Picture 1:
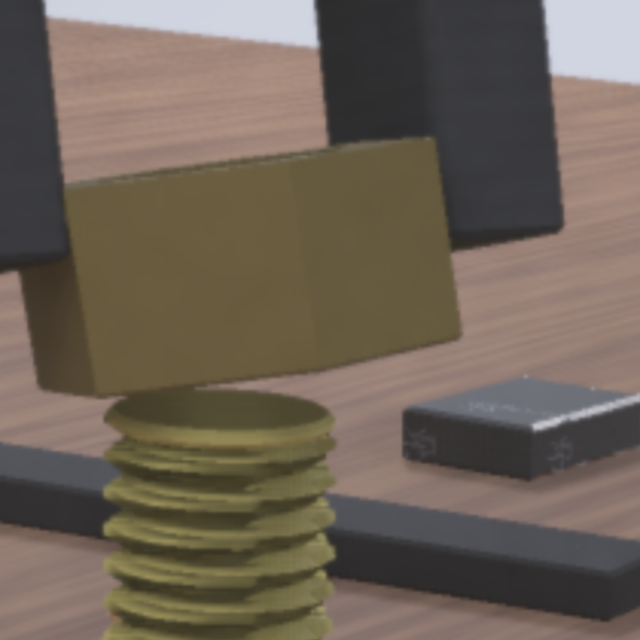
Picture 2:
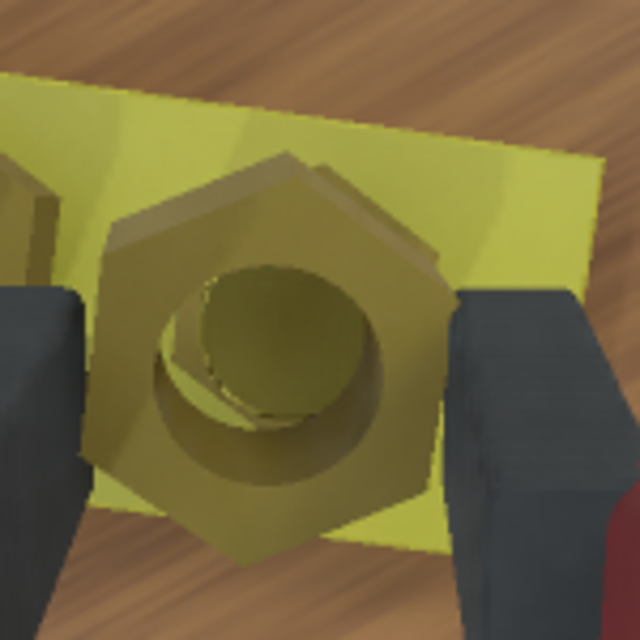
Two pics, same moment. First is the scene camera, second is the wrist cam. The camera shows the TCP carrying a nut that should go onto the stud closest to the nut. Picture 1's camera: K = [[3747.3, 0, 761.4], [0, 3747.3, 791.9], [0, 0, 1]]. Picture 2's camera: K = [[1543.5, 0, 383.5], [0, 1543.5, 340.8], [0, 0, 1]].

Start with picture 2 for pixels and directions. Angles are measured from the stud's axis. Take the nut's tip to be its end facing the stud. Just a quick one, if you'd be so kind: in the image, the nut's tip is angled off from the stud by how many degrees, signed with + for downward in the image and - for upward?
-9.9°
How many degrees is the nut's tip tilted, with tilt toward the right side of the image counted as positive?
-5.9°
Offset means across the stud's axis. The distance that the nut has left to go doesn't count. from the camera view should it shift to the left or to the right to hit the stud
to the right
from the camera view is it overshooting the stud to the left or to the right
to the left
